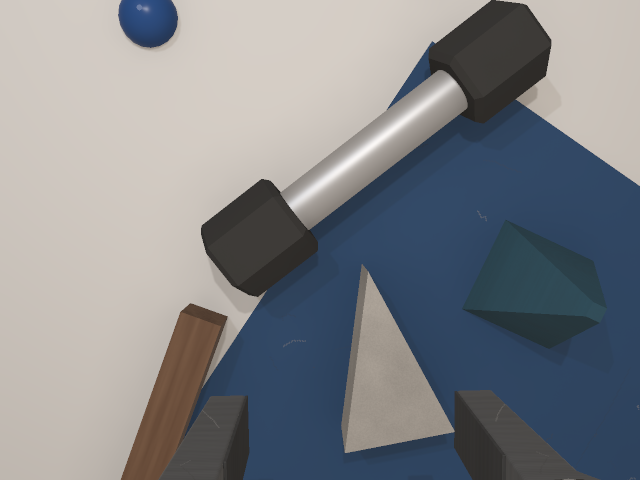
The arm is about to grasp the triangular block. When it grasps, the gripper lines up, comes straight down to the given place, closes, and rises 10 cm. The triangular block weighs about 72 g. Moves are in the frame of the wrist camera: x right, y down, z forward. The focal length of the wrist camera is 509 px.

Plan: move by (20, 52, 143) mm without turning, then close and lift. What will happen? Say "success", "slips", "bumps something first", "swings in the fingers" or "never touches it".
bumps something first

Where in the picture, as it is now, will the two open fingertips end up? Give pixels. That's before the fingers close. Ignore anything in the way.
(320, 424) and (422, 422)
